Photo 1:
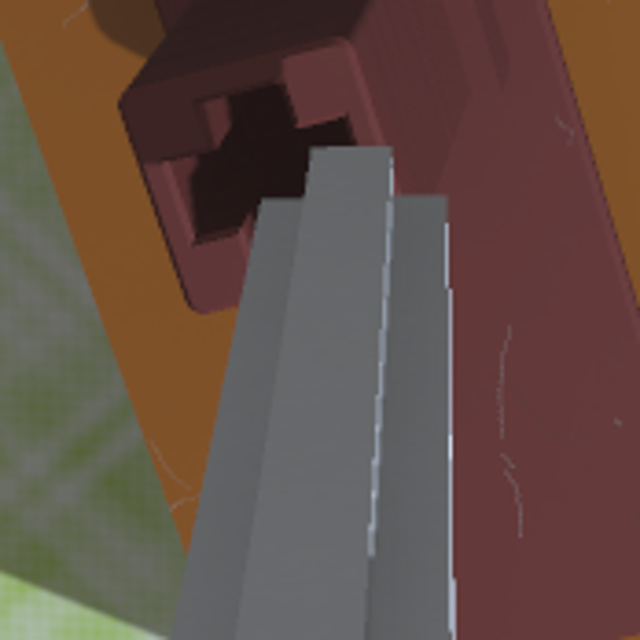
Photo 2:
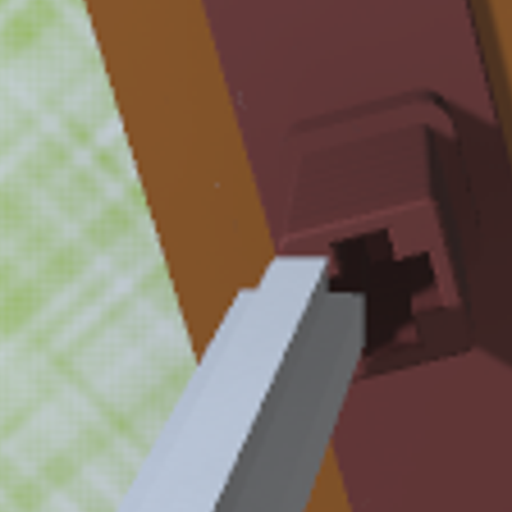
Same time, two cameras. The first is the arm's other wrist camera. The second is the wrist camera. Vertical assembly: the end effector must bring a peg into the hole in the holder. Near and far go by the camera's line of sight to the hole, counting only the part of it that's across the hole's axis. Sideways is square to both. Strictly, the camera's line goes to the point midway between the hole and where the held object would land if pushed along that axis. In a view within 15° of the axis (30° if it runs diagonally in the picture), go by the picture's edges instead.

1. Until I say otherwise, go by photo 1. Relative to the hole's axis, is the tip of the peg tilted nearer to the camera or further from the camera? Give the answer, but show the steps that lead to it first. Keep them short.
Tip at (355, 234)
50 mm back along its center line: (324, 578)
If it were straight, that would be at (192, 629)
The difference has a component of 95.7 px nearer to the camera
At about 23.53 px/mm, that's 95.7 / 23.53 = 4.1 mm
Its back end leans asin(4.1 / 50) = 5° that way, so its tip points further from the camera
=> further
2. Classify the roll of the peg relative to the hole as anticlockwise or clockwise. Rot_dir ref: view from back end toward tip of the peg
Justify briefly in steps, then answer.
Across its tip, its midline runs from (263, 236) to (448, 231)
Matched to the hole, that would run from (267, 259) to (444, 208)
So it's rolled about 15° clockwise
=> clockwise
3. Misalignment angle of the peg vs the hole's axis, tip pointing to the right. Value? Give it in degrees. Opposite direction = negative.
-4
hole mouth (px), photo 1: (267, 179)
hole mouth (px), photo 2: (377, 296)
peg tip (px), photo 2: (302, 316)
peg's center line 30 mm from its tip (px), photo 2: (237, 458)
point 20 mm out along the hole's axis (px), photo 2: (375, 368)
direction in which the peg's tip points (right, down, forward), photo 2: [0.10, -0.37, 0.92]
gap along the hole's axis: 8.2 mm
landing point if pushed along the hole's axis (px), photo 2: (306, 289)
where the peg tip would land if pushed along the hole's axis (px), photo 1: (374, 189)
